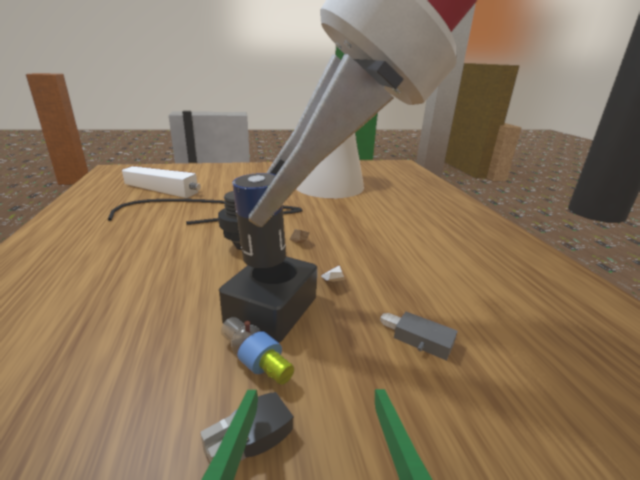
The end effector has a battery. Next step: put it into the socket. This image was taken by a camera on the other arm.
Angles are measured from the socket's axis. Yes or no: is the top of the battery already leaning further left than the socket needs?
yes
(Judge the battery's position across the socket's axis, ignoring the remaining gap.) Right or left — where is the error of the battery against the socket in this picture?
Left
